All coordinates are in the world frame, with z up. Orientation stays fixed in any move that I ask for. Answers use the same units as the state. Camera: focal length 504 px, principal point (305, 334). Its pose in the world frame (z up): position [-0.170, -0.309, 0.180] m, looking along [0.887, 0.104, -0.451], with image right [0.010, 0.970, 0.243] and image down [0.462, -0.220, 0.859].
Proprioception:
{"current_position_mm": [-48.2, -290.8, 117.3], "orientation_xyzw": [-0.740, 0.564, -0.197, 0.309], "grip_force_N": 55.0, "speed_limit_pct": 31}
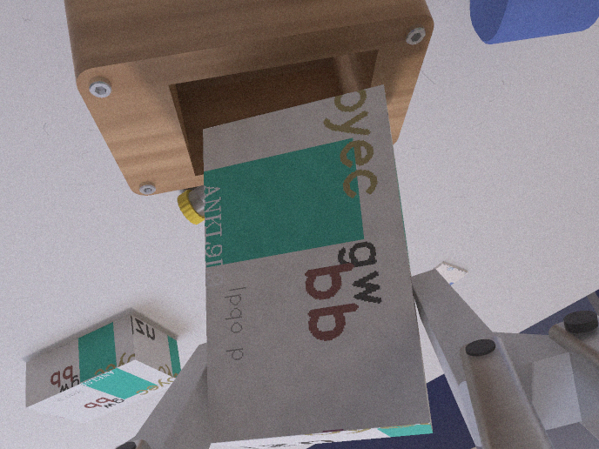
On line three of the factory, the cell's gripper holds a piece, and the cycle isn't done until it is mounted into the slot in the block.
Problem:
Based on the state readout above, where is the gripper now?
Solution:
[-48.2, -290.8, 117.3]

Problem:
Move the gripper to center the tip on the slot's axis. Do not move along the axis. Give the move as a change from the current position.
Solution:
[3.4, -5.5, -0.7]

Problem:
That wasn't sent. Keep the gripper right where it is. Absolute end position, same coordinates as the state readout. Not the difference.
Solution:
[-48.2, -290.8, 117.3]
